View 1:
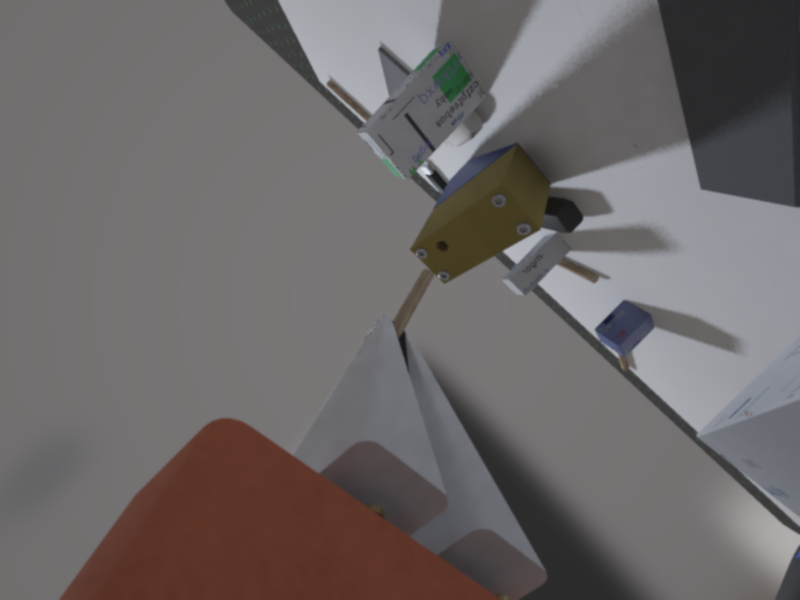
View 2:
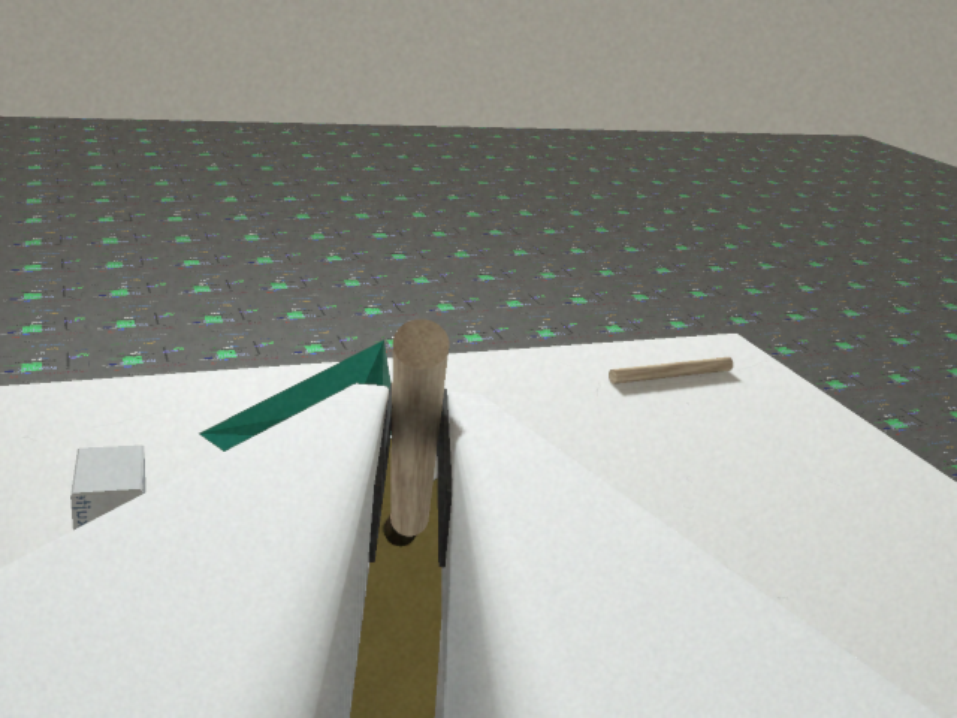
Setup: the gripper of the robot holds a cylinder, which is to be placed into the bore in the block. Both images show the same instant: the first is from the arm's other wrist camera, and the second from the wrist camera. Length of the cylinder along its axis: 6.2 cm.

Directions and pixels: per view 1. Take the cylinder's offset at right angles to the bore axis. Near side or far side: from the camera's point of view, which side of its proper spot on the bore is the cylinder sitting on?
Near side
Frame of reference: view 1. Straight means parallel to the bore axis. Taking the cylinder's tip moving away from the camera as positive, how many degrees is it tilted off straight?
-8°
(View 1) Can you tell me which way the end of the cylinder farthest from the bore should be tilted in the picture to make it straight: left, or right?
Right
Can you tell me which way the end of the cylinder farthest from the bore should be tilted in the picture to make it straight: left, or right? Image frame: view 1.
Right
